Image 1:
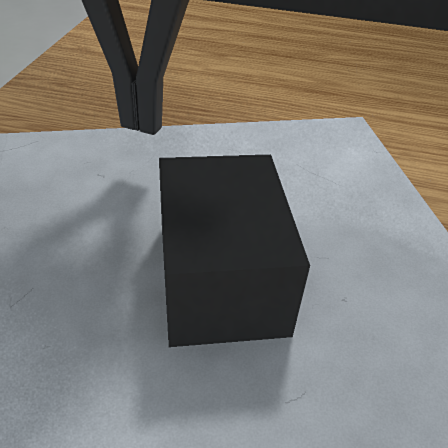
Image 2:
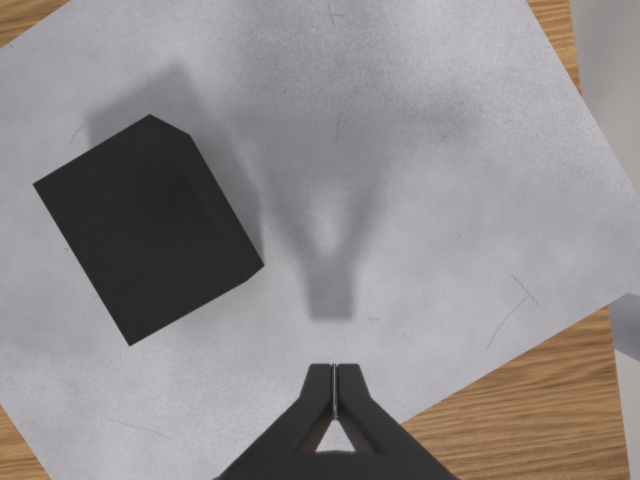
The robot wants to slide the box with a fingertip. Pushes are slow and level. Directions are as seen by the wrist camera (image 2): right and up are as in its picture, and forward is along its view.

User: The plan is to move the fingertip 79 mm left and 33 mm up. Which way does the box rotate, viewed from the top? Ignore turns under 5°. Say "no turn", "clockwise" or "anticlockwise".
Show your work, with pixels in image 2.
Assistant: The push goes from (334, 375) to (130, 291).
In image 2, it goes mostly left.
The center of mass is at (162, 229). Projected to the push's height, it's at (156, 230).
The push's line passes below the center of mass.
Pushing left, below the center of mass, turns it clockwise.
Answer: clockwise

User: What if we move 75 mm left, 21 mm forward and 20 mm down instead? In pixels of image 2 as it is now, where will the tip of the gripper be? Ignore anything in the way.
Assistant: (161, 406)

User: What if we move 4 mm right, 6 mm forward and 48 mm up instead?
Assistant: (343, 250)
